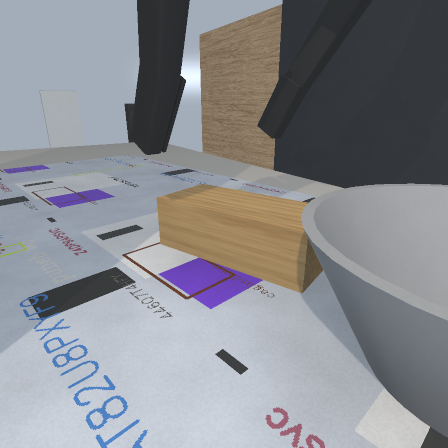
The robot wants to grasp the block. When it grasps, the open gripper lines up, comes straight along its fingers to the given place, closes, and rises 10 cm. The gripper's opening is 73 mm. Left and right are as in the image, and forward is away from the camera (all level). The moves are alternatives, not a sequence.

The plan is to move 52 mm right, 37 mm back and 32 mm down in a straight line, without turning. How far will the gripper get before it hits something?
About 61 mm

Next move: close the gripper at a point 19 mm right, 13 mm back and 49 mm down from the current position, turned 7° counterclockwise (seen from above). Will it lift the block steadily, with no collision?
Yes.

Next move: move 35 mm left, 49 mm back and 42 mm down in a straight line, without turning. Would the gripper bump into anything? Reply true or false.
true

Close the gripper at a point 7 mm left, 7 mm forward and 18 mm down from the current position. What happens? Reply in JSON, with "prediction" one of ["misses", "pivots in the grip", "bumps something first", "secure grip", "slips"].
{"prediction": "misses"}

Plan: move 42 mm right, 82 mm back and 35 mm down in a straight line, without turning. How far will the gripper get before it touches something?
About 69 mm

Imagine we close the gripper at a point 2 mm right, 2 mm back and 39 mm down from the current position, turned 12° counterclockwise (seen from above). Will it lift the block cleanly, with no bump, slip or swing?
Yes.

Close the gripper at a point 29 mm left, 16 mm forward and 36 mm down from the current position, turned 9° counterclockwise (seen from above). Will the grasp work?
Yes.

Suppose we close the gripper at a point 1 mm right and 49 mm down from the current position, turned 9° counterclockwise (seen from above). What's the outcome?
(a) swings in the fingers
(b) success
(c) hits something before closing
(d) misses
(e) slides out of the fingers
b

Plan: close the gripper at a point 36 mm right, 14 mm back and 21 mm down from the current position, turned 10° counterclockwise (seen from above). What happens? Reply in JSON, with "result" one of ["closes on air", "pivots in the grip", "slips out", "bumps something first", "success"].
{"result": "closes on air"}

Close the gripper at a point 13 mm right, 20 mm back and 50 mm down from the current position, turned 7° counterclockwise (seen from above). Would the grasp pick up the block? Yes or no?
Yes

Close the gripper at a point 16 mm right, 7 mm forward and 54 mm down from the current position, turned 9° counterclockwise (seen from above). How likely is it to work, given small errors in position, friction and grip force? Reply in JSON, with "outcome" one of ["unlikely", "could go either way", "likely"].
{"outcome": "likely"}
